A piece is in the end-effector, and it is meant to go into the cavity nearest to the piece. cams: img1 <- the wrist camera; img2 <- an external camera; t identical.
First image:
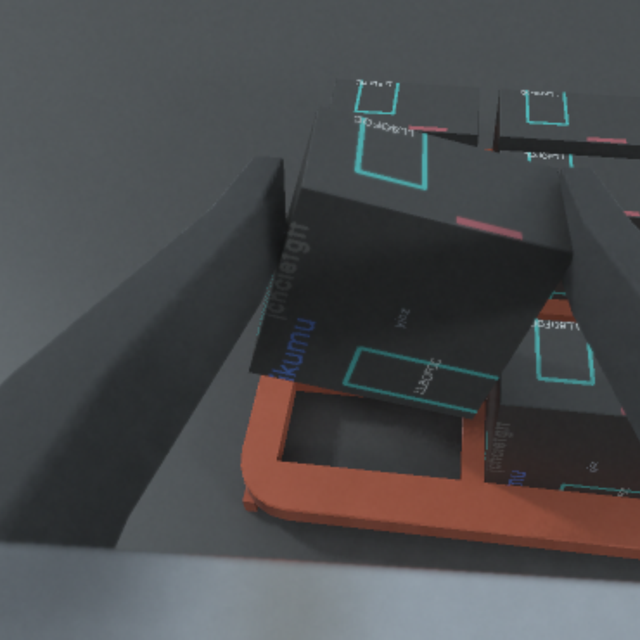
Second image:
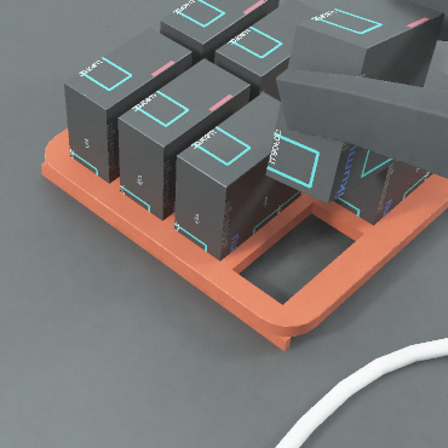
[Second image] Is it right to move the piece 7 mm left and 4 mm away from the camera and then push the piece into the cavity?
No. Tilt the piece's tail end 2 deg left and 17 deg toward the camera, pivoting on its leading end. Turn it 3 deg clockwise, as seen from its tail end. Then make that move, and slide it straight in.
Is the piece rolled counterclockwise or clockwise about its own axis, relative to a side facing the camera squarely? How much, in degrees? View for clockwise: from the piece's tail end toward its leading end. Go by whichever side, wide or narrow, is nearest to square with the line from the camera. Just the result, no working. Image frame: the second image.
Clockwise, 25 deg
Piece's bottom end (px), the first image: (366, 351)
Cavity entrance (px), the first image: (373, 426)
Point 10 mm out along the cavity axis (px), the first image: (372, 408)
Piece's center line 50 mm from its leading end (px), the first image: (439, 181)
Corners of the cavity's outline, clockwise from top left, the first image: (294, 378), (464, 394), (461, 480), (276, 460)
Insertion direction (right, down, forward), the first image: [0.01, 0.72, 0.70]
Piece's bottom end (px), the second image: (335, 167)
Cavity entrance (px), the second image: (298, 251)
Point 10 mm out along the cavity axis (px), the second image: (301, 233)
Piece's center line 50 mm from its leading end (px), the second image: (372, 22)
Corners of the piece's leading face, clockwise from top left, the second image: (265, 175), (342, 134), (402, 158), (327, 204)
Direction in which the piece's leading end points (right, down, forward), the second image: [-0.06, 0.81, 0.58]
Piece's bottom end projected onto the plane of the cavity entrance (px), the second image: (315, 262)
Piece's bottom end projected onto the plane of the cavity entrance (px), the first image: (370, 455)
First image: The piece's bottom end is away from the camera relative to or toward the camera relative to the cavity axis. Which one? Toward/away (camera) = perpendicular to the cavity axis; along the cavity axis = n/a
Toward
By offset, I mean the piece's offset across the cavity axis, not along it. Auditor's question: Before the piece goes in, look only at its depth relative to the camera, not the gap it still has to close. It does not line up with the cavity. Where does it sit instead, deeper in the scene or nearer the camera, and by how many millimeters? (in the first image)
Nearer the camera, 8 mm
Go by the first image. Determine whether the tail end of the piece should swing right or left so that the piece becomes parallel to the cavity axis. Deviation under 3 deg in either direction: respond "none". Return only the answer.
Left
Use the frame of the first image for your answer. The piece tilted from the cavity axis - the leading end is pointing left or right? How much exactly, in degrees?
Left, 17 deg
